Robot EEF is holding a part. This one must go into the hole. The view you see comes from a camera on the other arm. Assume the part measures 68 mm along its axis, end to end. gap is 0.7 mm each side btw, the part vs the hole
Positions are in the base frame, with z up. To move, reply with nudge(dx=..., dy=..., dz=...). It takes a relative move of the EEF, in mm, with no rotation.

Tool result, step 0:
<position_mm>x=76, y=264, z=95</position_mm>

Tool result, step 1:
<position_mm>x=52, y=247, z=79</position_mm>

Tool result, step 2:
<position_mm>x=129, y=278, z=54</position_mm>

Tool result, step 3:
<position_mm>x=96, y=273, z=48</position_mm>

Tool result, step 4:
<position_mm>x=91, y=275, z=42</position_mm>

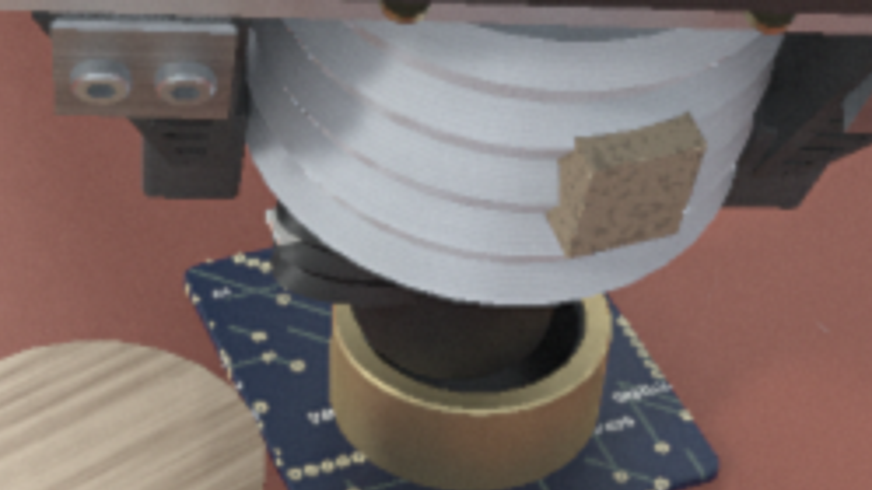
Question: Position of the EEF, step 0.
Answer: x=76, y=264, z=95
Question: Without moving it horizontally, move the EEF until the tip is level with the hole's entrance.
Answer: nudge(dx=0, dy=0, dz=-3)
